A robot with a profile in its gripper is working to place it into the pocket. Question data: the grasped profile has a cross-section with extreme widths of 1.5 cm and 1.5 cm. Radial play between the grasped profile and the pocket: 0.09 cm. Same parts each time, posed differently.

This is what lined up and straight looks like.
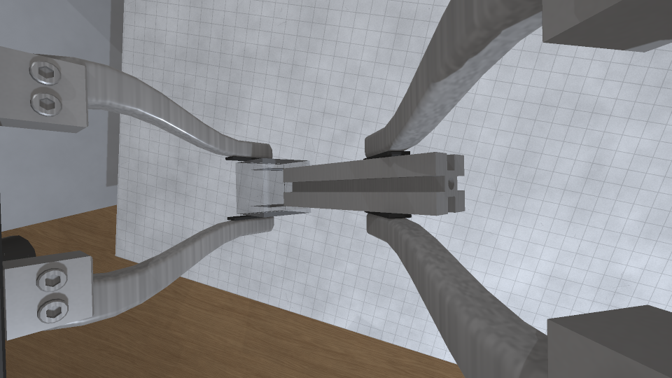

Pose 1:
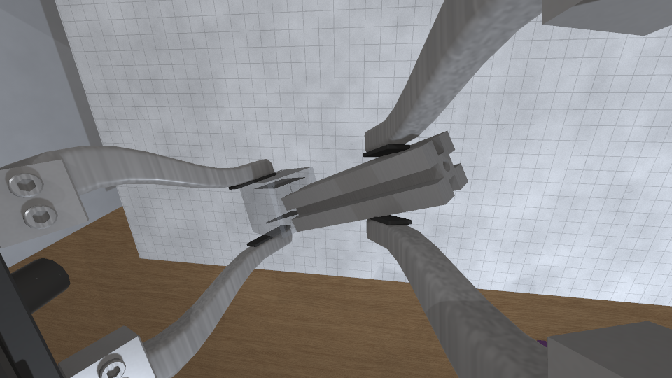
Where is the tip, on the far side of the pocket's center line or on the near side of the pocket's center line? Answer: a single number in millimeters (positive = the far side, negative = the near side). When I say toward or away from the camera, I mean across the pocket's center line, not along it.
-0.4
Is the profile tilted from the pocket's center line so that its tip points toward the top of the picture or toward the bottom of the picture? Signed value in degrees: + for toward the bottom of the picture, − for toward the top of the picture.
+11
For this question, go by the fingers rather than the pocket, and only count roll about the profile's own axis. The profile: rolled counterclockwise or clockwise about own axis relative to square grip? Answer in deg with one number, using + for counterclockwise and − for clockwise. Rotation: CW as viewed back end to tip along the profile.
+21
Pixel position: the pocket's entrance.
(298, 201)
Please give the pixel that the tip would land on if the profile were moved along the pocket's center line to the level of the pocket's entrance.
(297, 207)
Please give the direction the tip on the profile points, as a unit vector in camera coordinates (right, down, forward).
[-0.63, 0.21, 0.75]
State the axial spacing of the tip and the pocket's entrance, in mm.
3.8 mm

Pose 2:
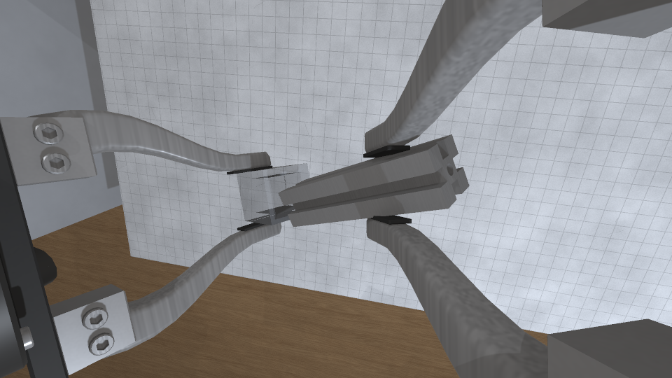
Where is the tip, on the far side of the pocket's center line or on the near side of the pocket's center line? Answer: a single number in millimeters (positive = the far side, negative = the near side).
-4.1
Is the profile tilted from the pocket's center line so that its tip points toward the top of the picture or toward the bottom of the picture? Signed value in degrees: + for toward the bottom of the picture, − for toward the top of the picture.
+9
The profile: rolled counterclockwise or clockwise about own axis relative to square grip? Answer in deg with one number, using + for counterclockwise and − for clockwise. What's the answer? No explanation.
+21
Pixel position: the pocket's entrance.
(290, 192)
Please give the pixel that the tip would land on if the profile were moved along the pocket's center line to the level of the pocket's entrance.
(282, 201)
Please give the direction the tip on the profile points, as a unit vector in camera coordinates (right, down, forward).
[-0.67, 0.16, 0.73]
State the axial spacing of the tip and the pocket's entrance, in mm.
12.8 mm

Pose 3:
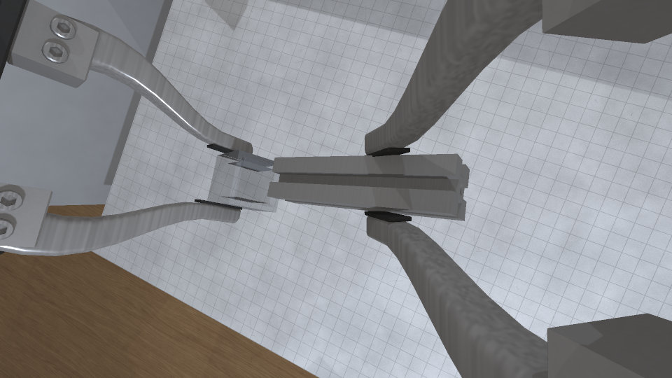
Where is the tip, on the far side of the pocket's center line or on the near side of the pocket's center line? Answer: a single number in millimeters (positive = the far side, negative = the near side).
-2.1
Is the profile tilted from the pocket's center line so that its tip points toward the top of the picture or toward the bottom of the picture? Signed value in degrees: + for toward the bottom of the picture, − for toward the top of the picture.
-4
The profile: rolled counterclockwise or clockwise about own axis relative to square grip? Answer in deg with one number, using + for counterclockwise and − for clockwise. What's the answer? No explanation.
-13
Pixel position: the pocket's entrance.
(258, 182)
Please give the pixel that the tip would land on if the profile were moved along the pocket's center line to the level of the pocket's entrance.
(254, 182)
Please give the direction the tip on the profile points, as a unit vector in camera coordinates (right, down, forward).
[-0.81, -0.05, 0.58]
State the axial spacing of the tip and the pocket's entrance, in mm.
25.4 mm

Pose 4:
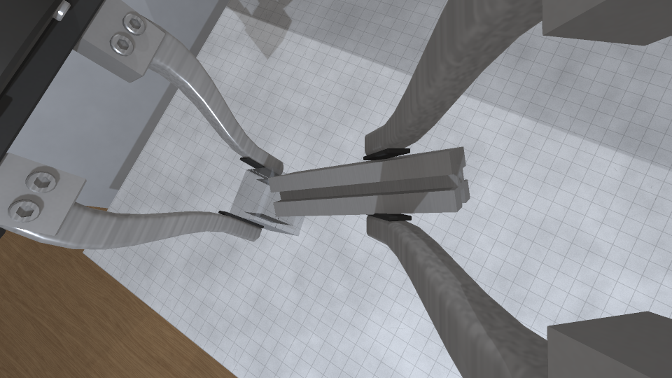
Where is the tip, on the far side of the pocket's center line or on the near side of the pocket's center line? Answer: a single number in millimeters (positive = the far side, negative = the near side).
-8.6
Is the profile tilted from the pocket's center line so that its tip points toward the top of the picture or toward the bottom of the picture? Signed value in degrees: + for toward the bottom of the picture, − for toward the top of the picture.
+4
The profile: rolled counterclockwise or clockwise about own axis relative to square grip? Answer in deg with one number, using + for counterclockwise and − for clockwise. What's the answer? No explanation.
+10
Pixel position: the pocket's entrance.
(286, 202)
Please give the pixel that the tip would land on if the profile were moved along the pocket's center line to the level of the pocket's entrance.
(269, 193)
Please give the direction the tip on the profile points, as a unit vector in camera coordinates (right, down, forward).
[-0.80, 0.07, 0.60]
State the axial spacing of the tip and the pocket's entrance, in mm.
12.8 mm

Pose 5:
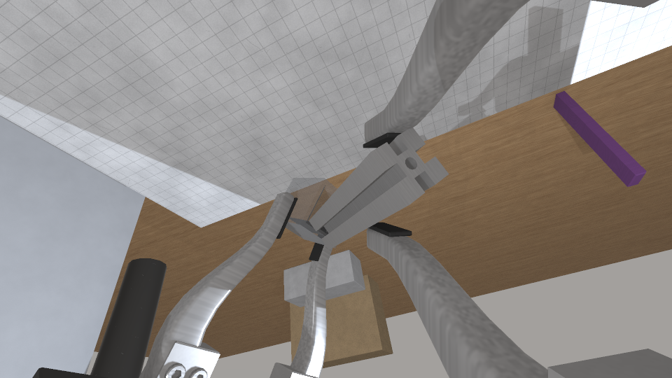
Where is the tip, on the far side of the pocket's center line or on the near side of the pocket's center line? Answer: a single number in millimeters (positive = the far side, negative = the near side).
-3.9
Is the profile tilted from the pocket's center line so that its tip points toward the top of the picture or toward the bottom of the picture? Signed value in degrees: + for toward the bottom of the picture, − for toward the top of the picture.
+17
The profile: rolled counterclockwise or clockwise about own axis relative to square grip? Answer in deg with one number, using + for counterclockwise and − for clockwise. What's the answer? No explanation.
+29
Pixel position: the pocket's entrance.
(330, 213)
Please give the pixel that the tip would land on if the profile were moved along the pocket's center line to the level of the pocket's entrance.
(321, 223)
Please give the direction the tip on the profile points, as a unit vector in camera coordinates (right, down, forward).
[-0.30, 0.34, 0.89]
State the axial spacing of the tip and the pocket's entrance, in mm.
7.2 mm

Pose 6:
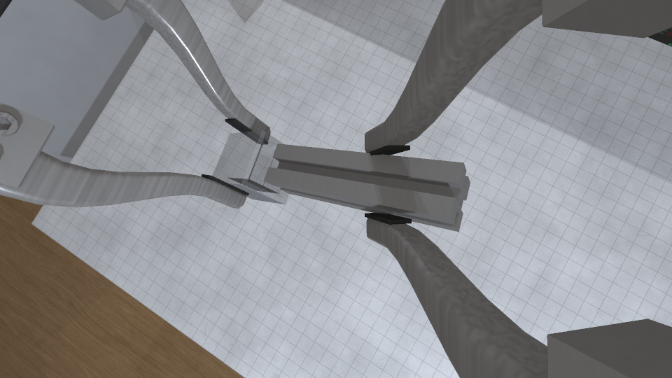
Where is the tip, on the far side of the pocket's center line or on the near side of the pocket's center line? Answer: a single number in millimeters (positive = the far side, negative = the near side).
-4.7
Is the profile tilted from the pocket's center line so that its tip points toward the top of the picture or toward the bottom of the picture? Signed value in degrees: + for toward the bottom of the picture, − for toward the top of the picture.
-6
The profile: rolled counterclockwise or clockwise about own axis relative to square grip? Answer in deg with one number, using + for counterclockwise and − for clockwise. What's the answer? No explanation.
-20
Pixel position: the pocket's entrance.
(274, 168)
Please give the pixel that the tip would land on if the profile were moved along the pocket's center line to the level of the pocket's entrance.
(265, 169)
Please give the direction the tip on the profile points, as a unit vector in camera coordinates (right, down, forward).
[-0.82, -0.16, 0.55]
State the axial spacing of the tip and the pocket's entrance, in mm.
12.1 mm

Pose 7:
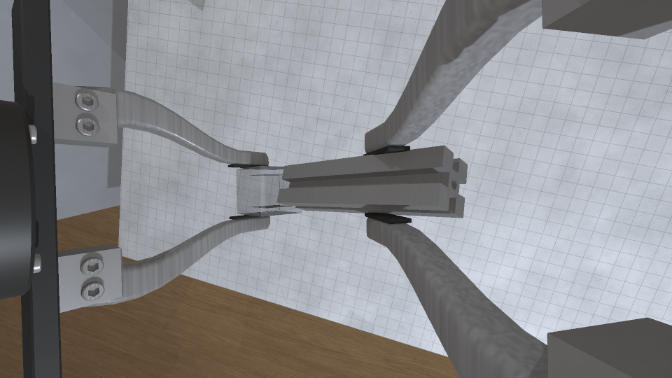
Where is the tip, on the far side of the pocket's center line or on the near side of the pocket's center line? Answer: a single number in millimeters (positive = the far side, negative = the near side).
-10.9
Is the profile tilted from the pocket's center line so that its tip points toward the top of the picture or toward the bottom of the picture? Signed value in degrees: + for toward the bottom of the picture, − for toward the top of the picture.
+1
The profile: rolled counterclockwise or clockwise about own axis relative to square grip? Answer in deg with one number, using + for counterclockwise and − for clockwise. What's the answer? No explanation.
-16
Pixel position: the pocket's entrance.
(282, 190)
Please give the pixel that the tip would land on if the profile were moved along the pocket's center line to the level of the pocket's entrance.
(262, 189)
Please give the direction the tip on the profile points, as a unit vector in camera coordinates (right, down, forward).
[-0.71, 0.02, 0.70]
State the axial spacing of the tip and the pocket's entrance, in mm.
26.9 mm
